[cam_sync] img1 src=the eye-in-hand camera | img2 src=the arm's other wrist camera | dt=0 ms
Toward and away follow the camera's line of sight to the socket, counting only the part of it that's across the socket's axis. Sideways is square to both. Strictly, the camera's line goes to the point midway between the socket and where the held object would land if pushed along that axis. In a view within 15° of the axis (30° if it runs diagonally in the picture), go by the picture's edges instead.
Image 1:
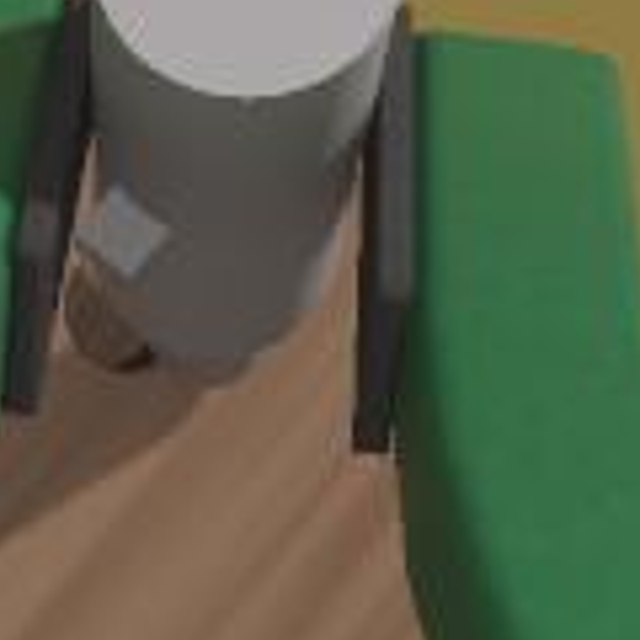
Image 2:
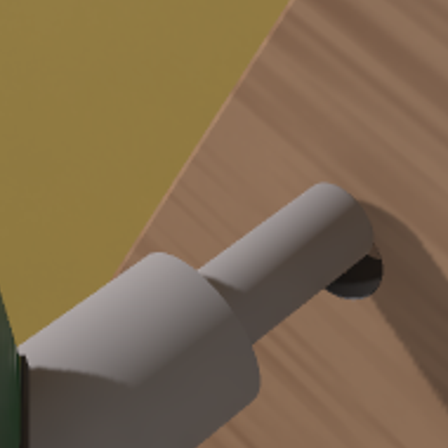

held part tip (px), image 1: (206, 331)
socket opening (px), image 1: (127, 305)
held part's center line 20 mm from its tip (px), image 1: (222, 184)
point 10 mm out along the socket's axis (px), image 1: (174, 309)
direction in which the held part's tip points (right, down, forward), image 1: [-0.06, 0.51, 0.86]
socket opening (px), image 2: (341, 258)
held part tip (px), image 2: (342, 217)
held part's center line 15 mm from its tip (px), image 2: (180, 340)
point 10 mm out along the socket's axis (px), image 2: (271, 322)
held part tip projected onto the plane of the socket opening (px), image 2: (349, 211)
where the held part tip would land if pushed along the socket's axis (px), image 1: (200, 330)

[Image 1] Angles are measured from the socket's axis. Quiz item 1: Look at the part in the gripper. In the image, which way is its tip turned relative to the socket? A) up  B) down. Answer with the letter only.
B

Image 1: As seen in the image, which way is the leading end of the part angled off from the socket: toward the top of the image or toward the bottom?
bottom

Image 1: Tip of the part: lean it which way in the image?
Left

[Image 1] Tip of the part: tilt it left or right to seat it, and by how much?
Left by 11°

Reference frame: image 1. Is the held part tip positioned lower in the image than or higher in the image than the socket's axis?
lower

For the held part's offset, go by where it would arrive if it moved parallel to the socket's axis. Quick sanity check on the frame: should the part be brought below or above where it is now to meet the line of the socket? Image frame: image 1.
Above
